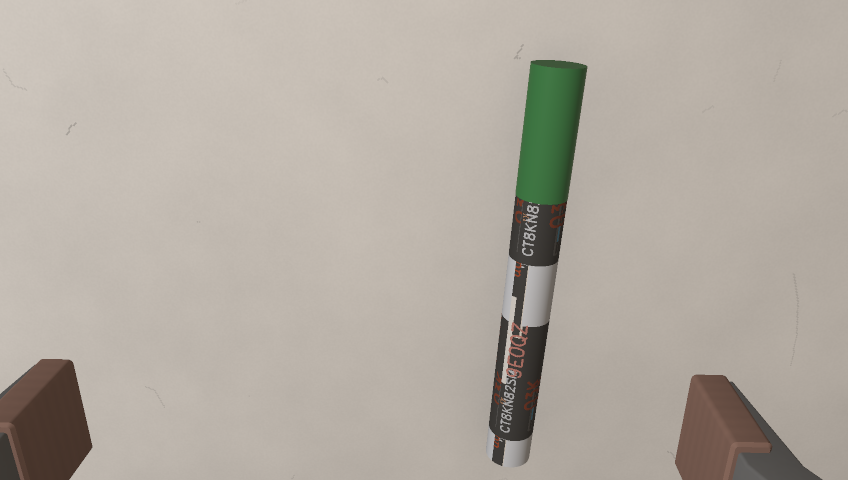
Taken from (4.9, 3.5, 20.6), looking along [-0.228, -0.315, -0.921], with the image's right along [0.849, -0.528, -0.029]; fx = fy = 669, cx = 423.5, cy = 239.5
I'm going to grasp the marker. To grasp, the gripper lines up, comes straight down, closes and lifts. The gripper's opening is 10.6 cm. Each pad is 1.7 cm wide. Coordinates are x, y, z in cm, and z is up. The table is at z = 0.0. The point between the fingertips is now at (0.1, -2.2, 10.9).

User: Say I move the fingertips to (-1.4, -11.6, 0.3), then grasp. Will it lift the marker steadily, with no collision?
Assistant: Yes

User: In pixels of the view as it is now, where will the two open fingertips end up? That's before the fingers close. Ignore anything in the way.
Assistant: (367, 426) and (653, 433)

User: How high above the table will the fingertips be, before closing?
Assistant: 0.3 cm
